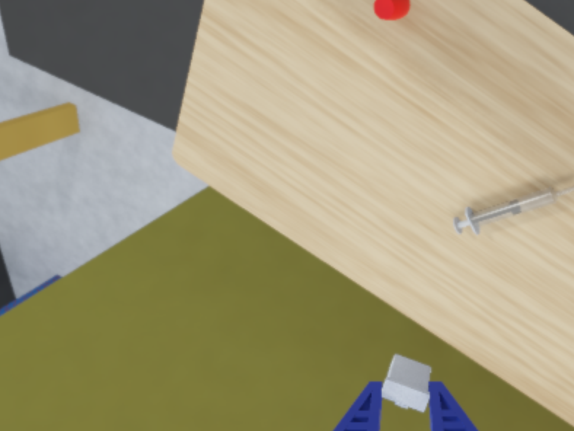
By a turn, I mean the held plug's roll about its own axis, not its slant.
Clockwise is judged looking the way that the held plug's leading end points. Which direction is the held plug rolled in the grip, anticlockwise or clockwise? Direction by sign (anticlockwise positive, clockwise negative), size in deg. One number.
-19
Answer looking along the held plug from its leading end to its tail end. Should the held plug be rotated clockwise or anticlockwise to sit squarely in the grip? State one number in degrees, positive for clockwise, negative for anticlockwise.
19
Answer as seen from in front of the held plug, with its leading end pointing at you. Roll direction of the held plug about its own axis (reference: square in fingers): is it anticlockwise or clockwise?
Anticlockwise
